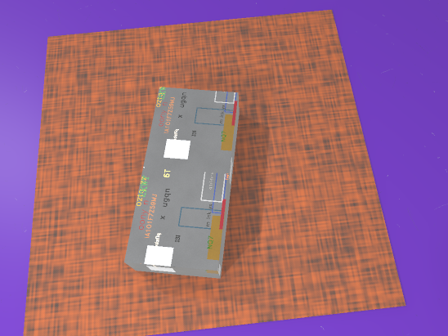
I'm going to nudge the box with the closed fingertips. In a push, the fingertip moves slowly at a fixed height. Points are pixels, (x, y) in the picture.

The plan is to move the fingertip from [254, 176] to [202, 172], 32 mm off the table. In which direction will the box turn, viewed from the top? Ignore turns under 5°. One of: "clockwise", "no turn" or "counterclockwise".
no turn
